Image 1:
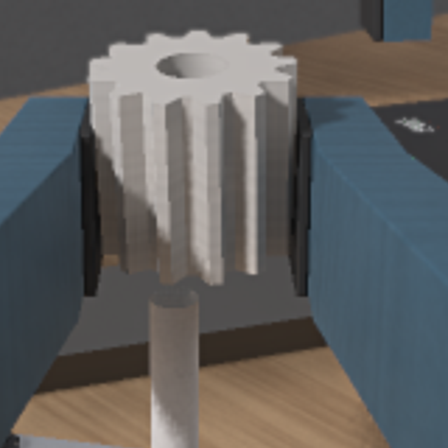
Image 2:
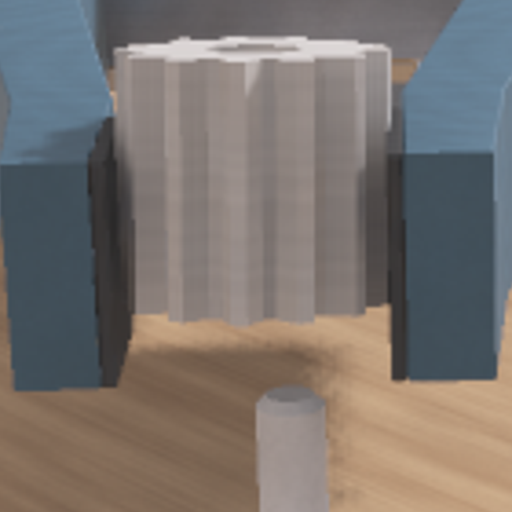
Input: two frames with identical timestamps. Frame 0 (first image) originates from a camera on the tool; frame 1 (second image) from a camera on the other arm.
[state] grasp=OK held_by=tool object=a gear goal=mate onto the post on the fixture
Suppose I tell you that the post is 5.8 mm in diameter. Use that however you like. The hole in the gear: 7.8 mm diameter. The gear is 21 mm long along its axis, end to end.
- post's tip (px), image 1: [174, 291]

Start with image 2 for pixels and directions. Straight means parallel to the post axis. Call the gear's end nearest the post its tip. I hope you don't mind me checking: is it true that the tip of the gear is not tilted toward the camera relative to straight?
No

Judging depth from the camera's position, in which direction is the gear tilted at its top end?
Away from the camera's position

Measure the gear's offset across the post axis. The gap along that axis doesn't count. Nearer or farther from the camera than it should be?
farther

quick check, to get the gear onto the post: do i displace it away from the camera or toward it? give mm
toward the camera, 2.1 mm
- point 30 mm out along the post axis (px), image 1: [172, 39]

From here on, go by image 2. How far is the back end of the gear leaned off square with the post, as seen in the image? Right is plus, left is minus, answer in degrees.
2°

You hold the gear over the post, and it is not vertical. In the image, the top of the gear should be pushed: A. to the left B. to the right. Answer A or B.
A
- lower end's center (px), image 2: [254, 299]
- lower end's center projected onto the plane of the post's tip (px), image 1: [197, 297]
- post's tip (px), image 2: [289, 393]
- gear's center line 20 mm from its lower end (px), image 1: [192, 71]

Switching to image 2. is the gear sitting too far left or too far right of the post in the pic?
too far left

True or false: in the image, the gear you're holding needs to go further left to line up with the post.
False
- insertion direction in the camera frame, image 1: [0.00, 0.94, 0.33]
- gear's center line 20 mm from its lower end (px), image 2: [253, 57]
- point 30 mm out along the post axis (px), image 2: [276, 37]
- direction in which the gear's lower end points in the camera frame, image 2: [0.00, 0.98, 0.18]
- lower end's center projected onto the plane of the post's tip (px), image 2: [258, 386]
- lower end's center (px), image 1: [197, 236]
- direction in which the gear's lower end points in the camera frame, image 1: [0.03, 0.90, 0.44]

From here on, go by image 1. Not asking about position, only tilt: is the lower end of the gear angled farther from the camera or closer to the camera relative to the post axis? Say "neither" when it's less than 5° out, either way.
farther

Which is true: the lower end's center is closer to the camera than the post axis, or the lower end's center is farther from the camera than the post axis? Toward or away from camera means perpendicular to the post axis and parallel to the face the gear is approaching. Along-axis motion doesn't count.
closer

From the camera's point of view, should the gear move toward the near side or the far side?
Toward the far side.
